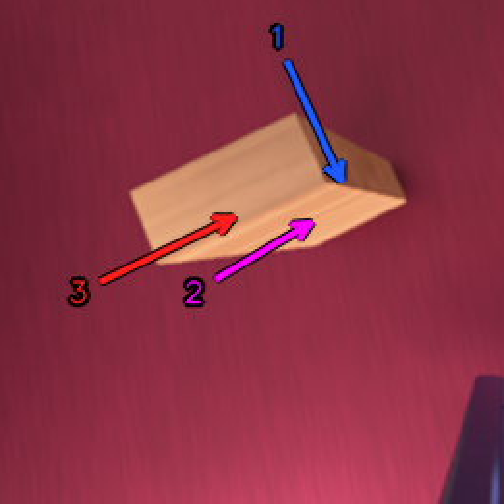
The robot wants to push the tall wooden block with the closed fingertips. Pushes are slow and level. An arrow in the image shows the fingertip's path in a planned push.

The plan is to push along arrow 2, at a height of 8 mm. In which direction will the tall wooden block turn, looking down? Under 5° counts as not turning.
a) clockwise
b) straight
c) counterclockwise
b
